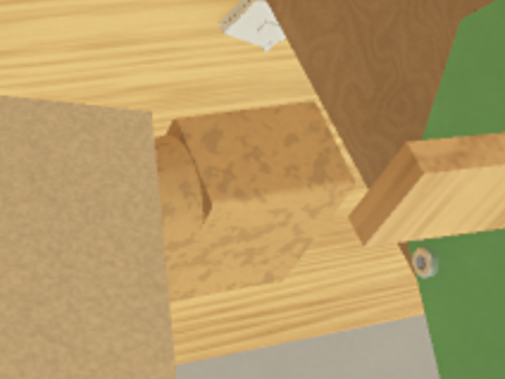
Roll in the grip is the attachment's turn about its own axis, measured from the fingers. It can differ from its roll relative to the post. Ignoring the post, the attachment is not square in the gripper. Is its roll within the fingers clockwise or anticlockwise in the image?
Clockwise

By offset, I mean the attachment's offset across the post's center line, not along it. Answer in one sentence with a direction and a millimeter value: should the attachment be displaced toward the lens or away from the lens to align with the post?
It should be displaced 1 mm toward the lens.

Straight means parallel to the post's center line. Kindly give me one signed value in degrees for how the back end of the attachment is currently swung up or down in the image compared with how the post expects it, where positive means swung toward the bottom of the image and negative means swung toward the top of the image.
+2°

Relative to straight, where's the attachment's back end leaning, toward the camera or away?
It's leaning away from the camera.

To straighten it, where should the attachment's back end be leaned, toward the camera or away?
It should be leaned toward the camera.

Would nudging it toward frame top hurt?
Yes

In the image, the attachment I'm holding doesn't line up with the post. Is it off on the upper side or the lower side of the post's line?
upper

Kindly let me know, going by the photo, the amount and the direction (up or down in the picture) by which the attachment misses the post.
Up, 1 mm

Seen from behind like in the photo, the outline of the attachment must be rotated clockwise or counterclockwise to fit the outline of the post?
counterclockwise

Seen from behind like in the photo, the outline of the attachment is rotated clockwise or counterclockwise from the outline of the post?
clockwise

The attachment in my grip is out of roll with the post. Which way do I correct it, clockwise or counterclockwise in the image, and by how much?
Counterclockwise, by 3°.
